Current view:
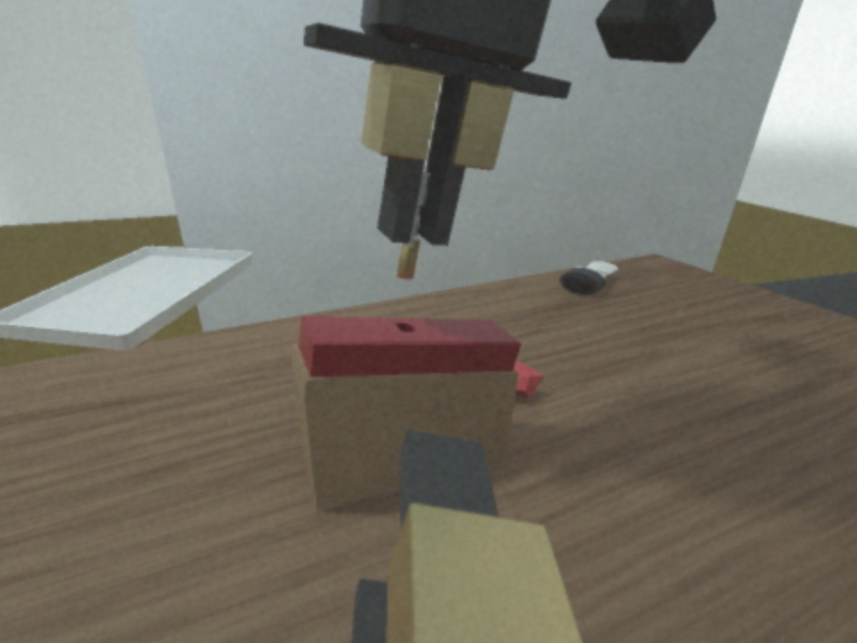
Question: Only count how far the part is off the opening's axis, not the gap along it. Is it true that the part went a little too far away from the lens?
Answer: Yes
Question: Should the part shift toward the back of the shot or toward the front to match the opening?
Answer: Toward the front
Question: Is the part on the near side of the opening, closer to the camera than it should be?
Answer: No
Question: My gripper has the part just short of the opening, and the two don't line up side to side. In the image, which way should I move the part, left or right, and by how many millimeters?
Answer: Right, 4.5 mm
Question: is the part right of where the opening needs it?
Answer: no
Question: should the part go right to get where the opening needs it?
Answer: yes
